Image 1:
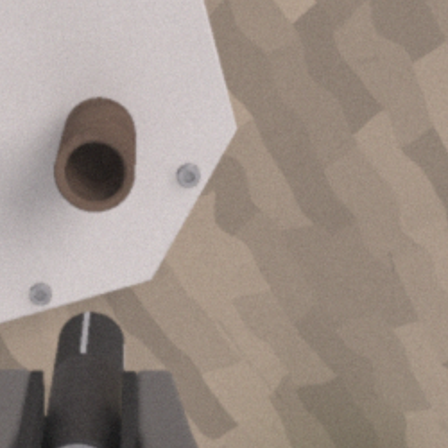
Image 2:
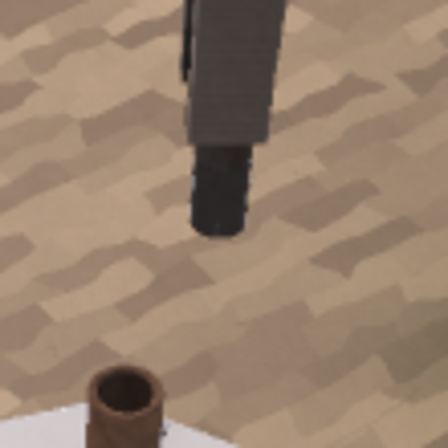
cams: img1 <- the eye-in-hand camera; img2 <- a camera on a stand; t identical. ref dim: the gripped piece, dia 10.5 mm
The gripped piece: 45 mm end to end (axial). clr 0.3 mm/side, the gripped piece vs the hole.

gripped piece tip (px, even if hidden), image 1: x=91, y=342
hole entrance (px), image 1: x=94, y=173
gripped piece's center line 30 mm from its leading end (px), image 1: x=83, y=427
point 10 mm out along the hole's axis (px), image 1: x=92, y=187
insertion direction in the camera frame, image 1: [0.01, -0.46, 0.89]
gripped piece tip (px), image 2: x=217, y=221
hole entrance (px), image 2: x=125, y=390
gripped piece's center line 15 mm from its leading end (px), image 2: x=222, y=159
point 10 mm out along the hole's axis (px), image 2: x=127, y=354
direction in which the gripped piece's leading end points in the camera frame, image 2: [0.05, 0.77, 0.64]
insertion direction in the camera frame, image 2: [0.05, 0.77, 0.64]
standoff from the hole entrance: 44.1 mm
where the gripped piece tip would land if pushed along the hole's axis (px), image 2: x=203, y=387
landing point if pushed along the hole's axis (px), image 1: x=99, y=253

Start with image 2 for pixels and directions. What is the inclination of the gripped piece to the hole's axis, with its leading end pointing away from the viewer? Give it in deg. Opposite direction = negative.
0

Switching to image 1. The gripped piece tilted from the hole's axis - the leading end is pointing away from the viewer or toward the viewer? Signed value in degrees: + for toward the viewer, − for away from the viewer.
0
